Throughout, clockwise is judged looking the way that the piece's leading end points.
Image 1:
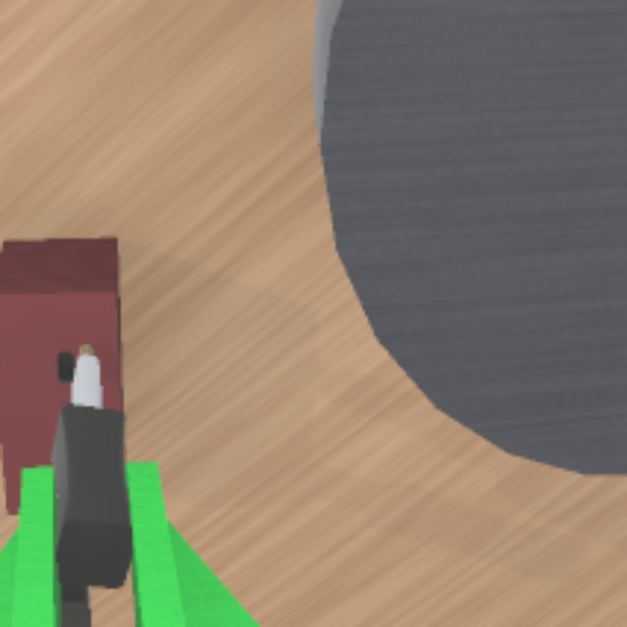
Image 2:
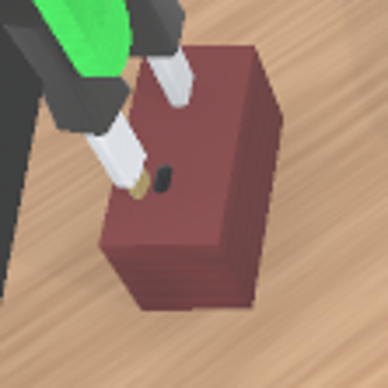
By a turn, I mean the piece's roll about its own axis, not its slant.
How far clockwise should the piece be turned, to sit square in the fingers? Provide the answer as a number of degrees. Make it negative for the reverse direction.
-13
